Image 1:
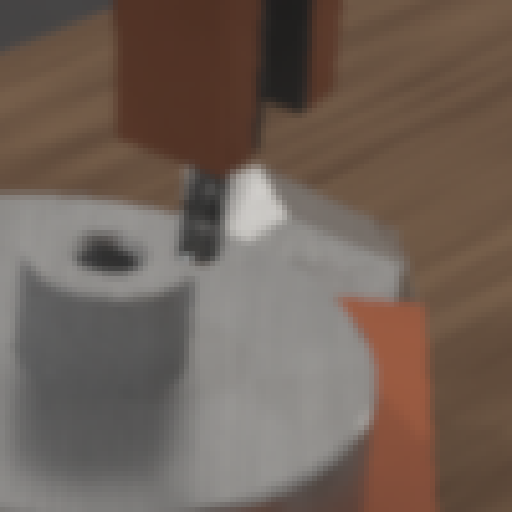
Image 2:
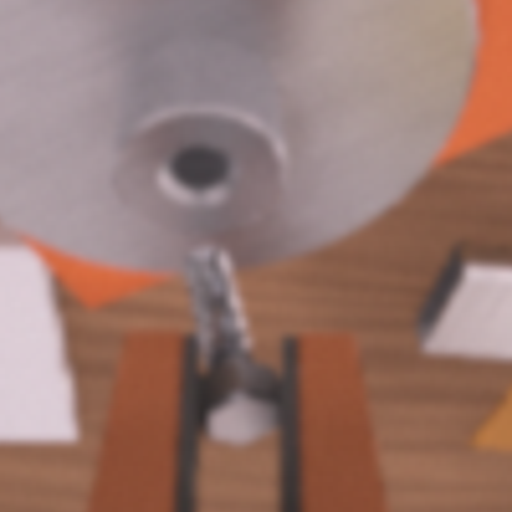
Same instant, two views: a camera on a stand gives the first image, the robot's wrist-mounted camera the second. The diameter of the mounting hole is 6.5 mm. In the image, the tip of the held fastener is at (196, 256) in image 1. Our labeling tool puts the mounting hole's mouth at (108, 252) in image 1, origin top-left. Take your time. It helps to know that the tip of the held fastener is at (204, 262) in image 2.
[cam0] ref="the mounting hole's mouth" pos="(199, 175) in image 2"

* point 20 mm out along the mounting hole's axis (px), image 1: (122, 82)
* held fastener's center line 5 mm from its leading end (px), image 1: (203, 212)
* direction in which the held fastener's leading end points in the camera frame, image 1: [-0.12, 0.96, 0.26]
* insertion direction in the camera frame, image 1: [-0.03, 0.93, 0.36]
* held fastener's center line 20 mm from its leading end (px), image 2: (240, 406)
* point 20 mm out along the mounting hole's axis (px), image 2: (205, 318)
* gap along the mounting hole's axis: 0.0032 m
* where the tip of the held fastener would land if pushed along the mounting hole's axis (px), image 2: (204, 242)
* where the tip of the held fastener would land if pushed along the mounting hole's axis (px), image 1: (193, 283)

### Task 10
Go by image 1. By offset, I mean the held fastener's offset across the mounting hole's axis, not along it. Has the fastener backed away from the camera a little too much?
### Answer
No

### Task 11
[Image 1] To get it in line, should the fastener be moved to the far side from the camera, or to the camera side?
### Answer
To the far side from the camera, 4.6 mm.

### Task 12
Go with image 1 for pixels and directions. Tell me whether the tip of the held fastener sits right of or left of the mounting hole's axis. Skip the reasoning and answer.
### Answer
right

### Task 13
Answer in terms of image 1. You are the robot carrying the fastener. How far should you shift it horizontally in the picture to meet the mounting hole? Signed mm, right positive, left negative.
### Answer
-9.0 mm

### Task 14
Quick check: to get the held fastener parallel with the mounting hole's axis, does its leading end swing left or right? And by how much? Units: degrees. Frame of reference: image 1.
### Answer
right, 4 degrees

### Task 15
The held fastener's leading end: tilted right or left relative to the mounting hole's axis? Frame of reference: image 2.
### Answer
left
